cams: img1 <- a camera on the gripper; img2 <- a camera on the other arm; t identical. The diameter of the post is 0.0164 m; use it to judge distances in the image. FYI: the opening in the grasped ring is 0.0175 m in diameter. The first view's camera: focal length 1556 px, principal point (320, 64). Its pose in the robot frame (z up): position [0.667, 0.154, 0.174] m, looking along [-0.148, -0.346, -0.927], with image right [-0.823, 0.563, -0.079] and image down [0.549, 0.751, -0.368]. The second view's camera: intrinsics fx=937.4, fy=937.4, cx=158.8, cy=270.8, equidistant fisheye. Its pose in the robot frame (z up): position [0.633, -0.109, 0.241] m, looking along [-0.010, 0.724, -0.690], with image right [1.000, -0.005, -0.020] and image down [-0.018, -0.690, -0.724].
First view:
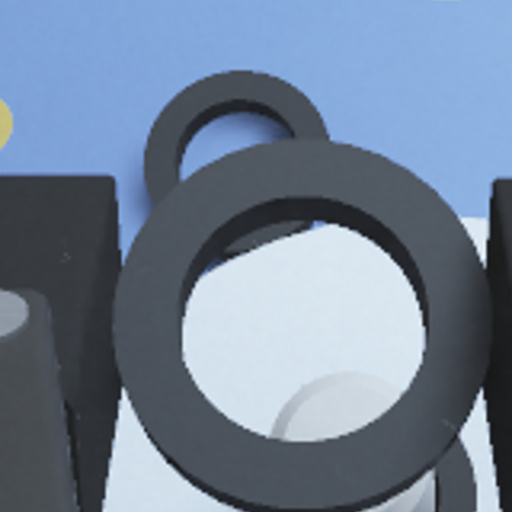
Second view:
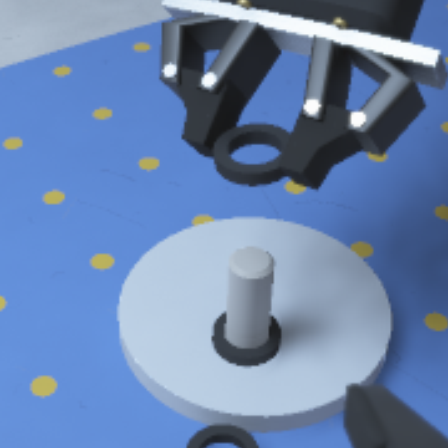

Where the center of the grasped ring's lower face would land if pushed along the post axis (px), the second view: (249, 263)
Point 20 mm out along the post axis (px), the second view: (254, 215)
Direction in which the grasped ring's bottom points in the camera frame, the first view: [-0.01, 0.43, 0.90]
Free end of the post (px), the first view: (348, 451)
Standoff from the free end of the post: 44.8 mm
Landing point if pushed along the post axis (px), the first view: (343, 428)
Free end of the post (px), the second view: (251, 259)
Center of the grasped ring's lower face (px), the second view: (256, 160)

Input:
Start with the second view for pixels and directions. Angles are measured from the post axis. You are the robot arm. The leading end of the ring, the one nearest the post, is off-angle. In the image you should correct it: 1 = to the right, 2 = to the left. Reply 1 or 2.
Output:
2

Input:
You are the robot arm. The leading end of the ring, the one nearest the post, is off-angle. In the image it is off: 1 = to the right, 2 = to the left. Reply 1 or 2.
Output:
1
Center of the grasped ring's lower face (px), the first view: (303, 335)
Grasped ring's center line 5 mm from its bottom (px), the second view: (254, 148)

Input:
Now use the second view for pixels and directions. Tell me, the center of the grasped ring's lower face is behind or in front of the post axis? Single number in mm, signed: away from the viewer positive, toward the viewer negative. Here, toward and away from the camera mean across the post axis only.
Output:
-2.3

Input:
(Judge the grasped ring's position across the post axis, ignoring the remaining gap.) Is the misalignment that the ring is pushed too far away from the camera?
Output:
No
